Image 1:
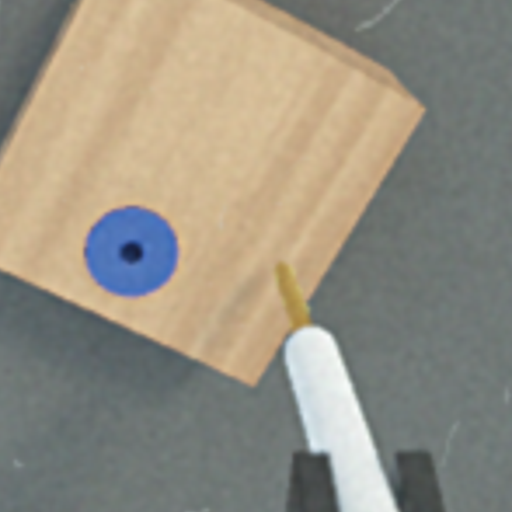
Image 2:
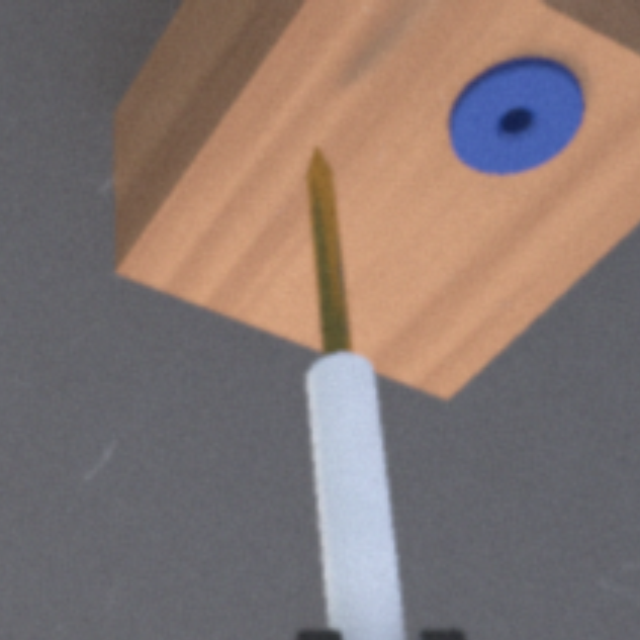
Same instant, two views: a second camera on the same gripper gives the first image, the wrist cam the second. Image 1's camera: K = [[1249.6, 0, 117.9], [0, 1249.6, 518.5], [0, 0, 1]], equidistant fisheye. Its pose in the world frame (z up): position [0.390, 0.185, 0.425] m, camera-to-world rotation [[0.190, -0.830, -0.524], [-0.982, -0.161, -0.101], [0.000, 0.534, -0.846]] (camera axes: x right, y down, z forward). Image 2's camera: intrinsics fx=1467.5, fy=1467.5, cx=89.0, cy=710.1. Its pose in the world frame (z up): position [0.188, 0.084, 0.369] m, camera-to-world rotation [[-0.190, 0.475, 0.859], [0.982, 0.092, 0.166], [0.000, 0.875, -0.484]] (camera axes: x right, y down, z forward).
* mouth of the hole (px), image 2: (516, 124)
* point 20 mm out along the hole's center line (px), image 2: (538, 230)
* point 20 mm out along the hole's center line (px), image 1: (132, 294)
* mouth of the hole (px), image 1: (131, 254)
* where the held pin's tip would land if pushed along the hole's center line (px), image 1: (277, 254)
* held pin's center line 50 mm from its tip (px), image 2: (346, 437)
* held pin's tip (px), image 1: (279, 261)
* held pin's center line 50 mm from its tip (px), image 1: (319, 378)
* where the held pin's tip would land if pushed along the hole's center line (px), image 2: (314, 126)
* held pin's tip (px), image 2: (316, 146)
